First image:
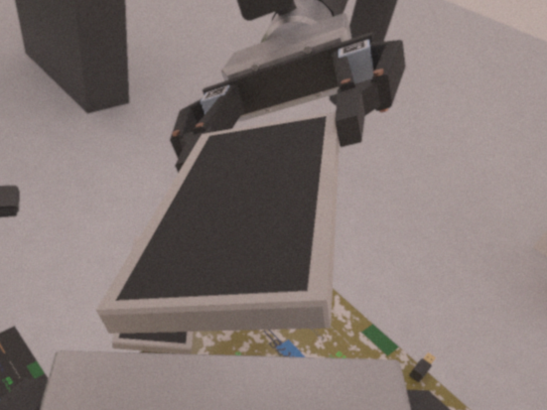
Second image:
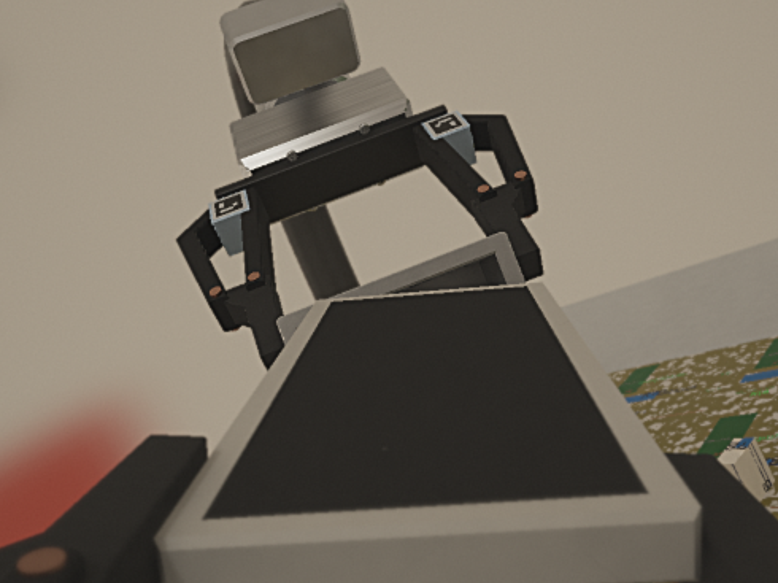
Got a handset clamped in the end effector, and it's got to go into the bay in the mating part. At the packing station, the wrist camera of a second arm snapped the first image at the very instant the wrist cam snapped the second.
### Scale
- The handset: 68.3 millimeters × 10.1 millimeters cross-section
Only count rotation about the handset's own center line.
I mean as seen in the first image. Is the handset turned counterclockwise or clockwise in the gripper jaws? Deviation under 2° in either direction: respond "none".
clockwise
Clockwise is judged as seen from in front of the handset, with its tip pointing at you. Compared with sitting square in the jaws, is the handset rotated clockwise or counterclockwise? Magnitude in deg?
6.2° clockwise
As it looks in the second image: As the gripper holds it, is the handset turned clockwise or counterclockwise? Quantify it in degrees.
6.2° counterclockwise
